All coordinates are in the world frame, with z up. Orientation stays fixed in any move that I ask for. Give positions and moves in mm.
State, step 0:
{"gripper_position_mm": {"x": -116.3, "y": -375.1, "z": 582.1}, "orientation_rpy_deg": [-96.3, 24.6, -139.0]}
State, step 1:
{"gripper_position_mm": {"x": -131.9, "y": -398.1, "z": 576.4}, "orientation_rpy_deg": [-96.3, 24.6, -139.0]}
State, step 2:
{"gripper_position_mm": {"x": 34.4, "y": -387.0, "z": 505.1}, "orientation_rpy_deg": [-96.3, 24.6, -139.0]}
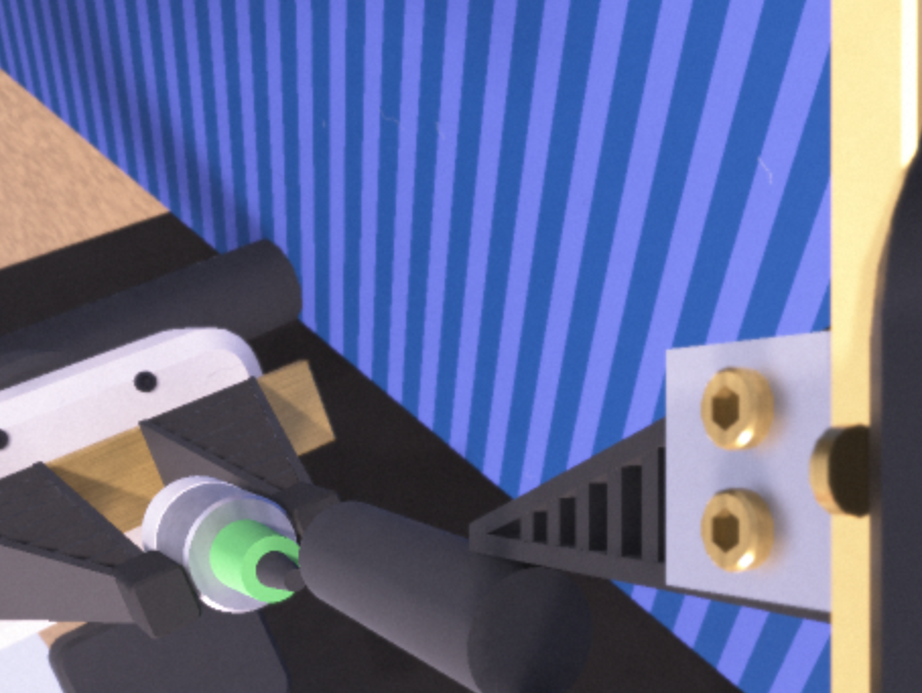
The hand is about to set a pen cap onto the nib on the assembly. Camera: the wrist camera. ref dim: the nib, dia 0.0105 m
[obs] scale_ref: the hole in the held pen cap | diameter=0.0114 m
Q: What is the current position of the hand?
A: {"x": 34.4, "y": -387.0, "z": 505.1}

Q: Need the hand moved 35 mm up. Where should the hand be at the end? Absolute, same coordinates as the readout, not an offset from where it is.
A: {"x": 34.4, "y": -387.0, "z": 540.1}

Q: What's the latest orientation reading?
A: [-96.3, 24.6, -139.0]
